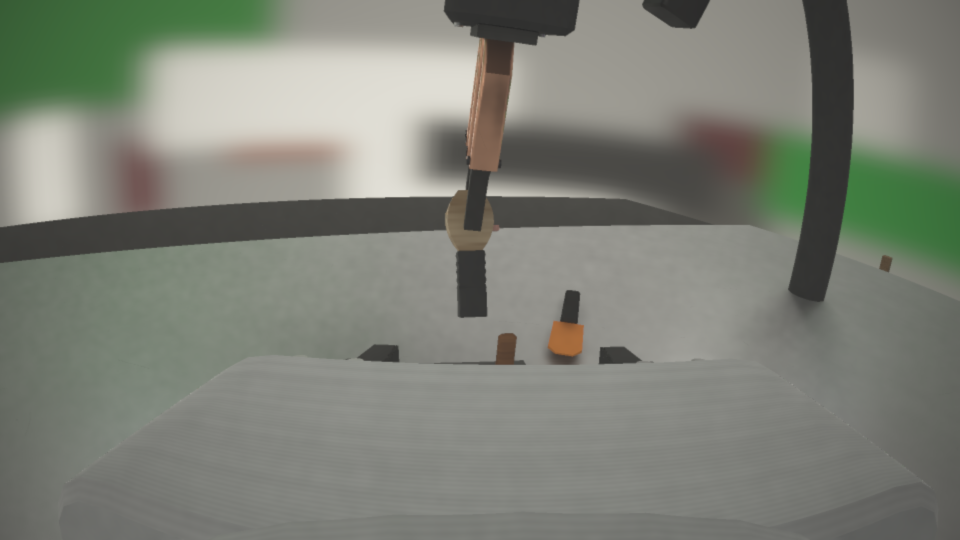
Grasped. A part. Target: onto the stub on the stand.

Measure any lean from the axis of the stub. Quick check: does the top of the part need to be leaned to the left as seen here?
No.
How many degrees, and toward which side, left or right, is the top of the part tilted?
6.7 degrees, left
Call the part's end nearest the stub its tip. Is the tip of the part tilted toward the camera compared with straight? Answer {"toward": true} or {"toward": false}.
{"toward": true}
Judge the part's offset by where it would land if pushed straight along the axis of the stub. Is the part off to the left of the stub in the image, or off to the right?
It's off to the left.
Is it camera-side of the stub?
No.
